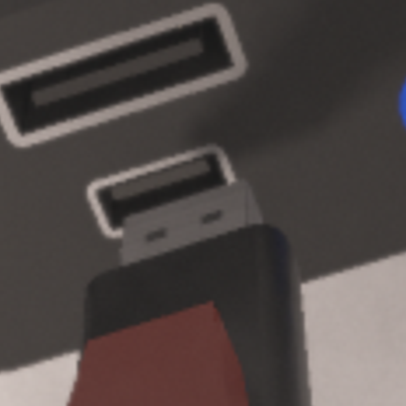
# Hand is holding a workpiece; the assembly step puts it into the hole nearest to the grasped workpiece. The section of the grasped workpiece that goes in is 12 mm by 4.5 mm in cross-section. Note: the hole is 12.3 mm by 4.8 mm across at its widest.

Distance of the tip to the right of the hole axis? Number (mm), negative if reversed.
+2.8
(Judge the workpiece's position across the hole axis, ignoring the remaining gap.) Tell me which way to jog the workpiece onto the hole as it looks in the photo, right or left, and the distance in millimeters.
Left, 2.8 millimeters
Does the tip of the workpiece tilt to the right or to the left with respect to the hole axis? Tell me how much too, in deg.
0°
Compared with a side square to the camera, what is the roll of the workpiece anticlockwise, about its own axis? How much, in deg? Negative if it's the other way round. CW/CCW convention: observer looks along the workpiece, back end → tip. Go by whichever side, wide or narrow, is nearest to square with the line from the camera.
+21
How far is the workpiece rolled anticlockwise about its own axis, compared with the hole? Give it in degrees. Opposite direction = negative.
+1
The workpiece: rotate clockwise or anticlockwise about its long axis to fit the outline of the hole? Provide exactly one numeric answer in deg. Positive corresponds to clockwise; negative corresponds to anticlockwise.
+1
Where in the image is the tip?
[192, 217]
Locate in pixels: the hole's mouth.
[162, 191]
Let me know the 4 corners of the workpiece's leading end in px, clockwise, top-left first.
[122, 217], [246, 176], [262, 218], [140, 257]
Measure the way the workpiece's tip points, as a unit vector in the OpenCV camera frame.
[0.00, -0.49, 0.87]
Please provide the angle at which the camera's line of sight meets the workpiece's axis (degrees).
28°
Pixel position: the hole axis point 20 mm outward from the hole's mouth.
[158, 297]
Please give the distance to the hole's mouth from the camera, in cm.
17.7 cm
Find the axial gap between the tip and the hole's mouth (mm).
6.7 mm
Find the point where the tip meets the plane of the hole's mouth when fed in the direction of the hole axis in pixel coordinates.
[192, 184]
